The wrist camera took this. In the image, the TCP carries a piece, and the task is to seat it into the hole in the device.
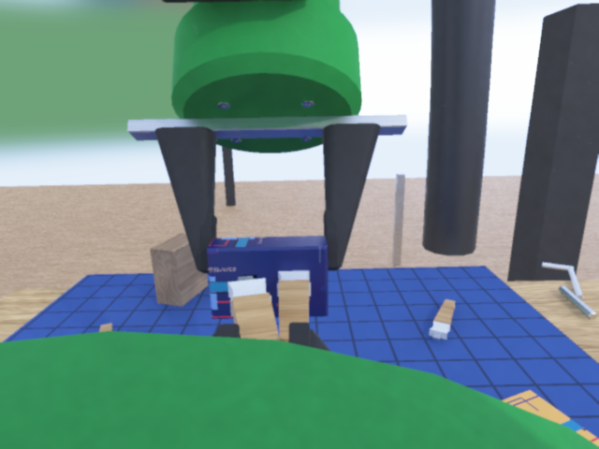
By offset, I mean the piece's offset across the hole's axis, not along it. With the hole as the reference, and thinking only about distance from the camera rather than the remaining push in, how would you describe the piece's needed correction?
Further from the camera

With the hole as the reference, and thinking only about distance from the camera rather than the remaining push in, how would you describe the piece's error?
Closer to the camera than the target

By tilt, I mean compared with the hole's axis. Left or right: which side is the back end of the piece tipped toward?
Right

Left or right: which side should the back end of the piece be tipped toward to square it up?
Left
